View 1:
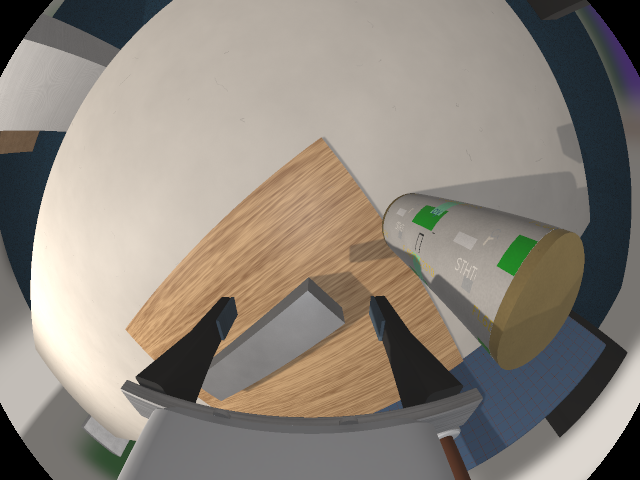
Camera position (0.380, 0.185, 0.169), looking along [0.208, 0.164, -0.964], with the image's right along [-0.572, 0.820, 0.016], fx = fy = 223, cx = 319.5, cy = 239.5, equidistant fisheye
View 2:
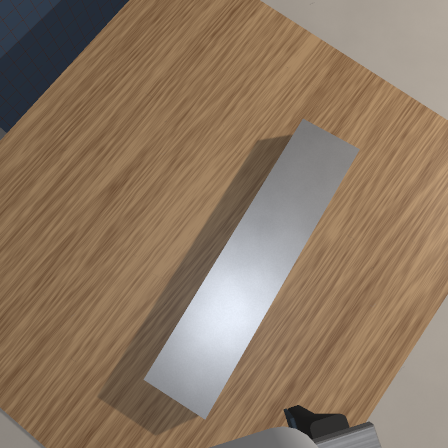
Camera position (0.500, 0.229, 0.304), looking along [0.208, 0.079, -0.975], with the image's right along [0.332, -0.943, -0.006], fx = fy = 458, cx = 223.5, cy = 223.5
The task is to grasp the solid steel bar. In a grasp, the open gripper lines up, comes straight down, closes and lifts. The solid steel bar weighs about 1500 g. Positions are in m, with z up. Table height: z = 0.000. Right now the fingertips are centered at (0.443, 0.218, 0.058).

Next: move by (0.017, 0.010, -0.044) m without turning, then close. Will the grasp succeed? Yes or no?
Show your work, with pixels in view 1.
Open fingertips: (254, 297) and (353, 296)
Their height above the table: 0.014 m
Way in: clear.
The fingers overlap it by 0.010 m from their tips.
They meet a corner or a slope.
That's too steep for friction to hold.
Answer: No

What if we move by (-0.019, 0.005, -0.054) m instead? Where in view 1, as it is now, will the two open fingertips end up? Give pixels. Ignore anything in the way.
(273, 257) and (373, 254)

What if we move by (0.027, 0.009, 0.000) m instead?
(232, 338) and (352, 340)

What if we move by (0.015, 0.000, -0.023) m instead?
(238, 303) and (349, 303)

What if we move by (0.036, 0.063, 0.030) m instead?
(290, 411) and (410, 401)
